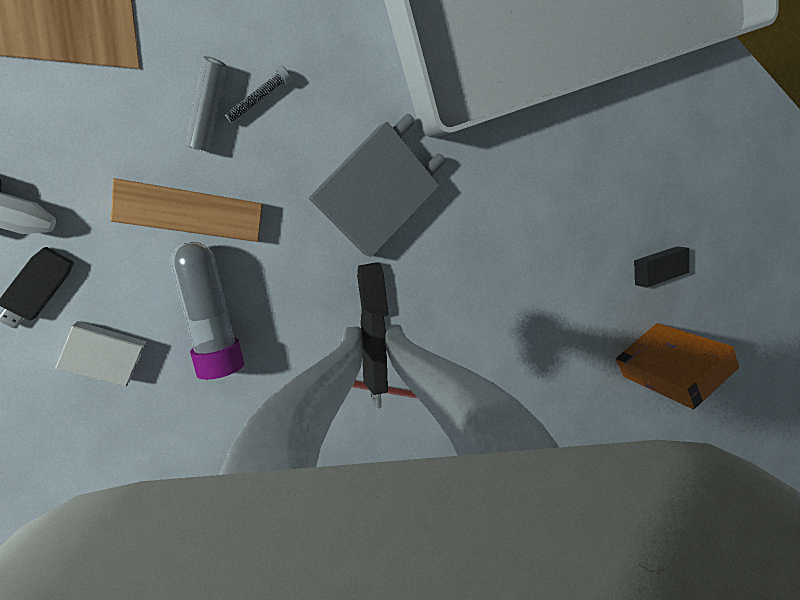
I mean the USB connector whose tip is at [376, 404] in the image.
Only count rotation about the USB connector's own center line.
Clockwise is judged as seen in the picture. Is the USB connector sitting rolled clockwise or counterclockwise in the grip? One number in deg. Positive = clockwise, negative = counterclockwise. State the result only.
-14.5
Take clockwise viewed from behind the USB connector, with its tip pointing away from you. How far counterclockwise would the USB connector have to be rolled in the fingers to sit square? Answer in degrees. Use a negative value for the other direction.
-14.5
